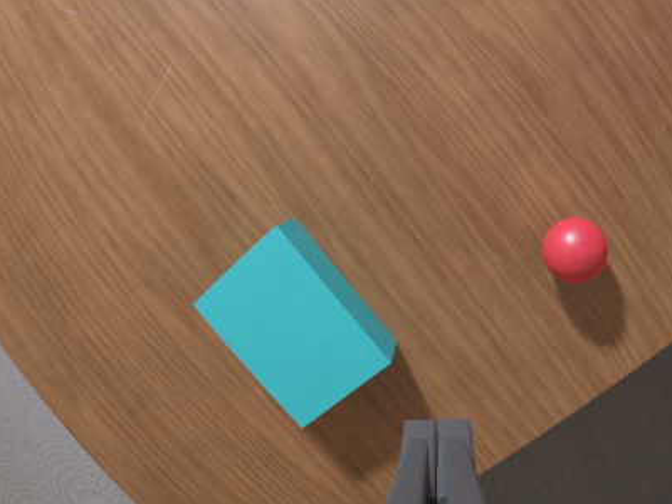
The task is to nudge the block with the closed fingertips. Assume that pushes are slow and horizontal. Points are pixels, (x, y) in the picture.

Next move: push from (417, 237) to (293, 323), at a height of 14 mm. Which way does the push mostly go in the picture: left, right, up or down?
left

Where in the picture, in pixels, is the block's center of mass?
(296, 323)

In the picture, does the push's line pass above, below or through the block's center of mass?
Through it

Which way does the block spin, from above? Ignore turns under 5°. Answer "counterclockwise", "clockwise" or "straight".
straight
